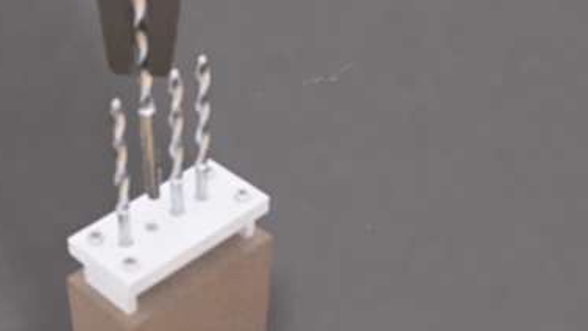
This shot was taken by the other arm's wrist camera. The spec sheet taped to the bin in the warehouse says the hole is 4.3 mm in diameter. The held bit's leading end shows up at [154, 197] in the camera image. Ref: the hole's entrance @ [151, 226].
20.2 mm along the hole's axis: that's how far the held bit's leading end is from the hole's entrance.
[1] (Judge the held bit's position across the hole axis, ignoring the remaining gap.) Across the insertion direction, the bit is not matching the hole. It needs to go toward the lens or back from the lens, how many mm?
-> Back from the lens, 12.0 mm.

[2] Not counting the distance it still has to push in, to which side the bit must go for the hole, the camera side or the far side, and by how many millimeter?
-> To the far side, 12.0 mm.

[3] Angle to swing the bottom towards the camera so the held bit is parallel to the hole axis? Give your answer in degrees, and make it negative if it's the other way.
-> -1

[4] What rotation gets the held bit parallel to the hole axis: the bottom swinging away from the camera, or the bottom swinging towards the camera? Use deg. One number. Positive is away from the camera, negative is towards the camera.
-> +1

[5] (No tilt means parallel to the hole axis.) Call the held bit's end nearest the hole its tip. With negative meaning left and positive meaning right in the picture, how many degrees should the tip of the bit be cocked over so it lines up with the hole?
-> -2°

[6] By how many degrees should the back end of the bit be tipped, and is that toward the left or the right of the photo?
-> 2°, toward the right.

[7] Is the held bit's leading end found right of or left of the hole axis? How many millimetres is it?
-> 1.0 mm right

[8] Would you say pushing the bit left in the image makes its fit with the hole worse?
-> No

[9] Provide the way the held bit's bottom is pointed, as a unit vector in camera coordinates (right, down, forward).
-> [0.03, 0.69, 0.72]

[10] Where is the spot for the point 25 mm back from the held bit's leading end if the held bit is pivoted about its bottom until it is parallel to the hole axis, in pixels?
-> [151, 117]

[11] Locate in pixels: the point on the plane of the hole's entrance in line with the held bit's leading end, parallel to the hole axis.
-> [156, 254]
